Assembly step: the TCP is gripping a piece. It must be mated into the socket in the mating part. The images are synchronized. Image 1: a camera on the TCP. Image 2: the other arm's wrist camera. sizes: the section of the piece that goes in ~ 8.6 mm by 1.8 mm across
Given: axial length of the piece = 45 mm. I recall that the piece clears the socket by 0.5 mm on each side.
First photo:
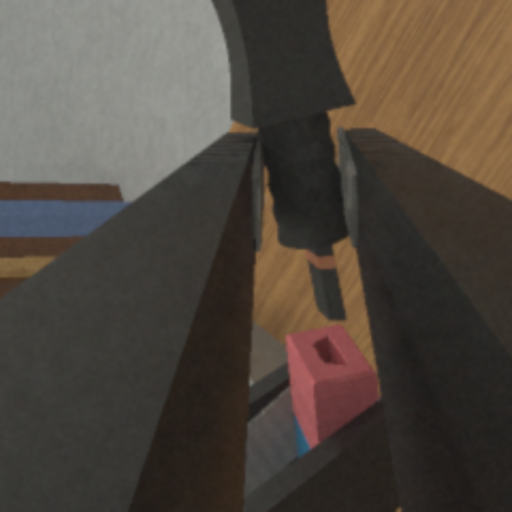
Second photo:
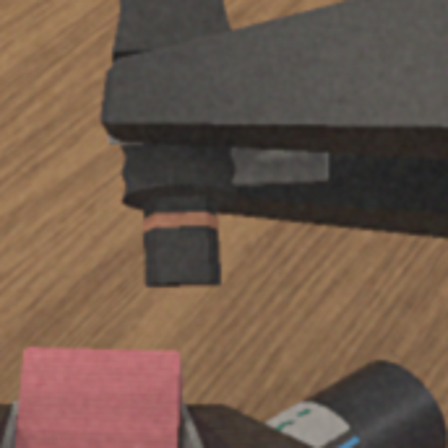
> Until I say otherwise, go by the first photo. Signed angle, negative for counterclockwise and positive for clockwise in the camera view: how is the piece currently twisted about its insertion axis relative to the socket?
-3°

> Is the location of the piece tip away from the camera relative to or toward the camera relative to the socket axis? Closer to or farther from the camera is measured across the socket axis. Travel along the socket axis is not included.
toward

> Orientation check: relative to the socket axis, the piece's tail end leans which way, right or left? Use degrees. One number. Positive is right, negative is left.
-5

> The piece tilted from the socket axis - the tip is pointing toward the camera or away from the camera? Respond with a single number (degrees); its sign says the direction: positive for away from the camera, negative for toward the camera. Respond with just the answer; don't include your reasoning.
-3

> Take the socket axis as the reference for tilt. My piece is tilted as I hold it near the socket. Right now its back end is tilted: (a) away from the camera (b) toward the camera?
a

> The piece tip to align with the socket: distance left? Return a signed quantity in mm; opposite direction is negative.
+0.7

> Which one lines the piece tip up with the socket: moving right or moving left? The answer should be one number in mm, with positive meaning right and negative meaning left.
-0.7
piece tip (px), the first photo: (330, 313)
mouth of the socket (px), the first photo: (328, 351)
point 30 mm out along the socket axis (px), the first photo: (306, 133)
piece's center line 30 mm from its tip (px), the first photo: (284, 82)
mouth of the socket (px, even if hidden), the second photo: (105, 359)
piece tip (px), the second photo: (183, 284)
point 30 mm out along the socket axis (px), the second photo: (119, 120)
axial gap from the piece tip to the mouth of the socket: 8.5 mm
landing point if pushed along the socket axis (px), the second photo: (181, 358)
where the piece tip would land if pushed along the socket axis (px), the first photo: (336, 379)

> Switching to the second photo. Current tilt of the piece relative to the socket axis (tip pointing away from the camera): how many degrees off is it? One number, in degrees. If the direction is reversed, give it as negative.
+4

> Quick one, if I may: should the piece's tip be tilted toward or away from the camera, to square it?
Toward
